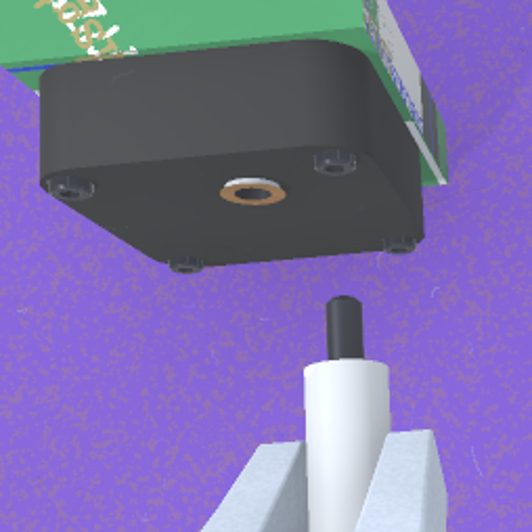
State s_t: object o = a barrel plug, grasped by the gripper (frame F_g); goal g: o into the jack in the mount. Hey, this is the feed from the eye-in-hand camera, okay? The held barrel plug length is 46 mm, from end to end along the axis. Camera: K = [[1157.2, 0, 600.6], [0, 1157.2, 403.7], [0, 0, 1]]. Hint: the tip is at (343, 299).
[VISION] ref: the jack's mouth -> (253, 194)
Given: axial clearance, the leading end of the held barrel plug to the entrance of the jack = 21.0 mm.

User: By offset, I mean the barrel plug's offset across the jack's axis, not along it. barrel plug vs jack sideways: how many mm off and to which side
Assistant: 13.2 mm, right
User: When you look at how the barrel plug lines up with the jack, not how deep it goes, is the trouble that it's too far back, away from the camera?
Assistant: No
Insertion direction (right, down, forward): [-0.08, -0.98, 0.15]
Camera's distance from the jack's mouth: 20.0 cm
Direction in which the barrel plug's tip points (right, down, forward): [-0.08, -0.98, 0.18]
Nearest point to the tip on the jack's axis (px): (257, 319)
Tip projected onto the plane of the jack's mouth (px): (337, 168)
